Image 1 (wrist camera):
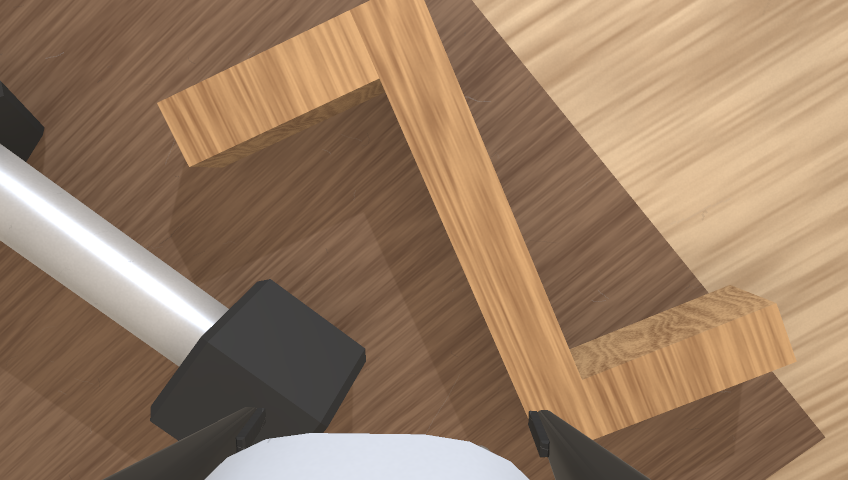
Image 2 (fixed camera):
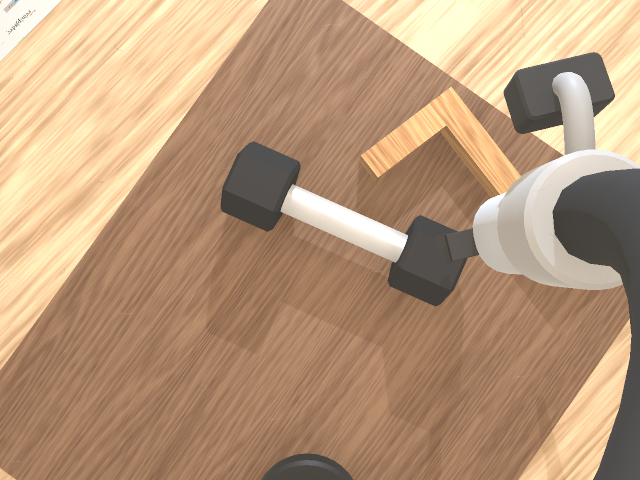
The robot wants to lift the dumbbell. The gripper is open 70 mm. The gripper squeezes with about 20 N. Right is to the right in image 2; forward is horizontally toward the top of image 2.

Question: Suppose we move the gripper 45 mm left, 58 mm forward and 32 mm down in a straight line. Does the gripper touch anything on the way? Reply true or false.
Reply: false
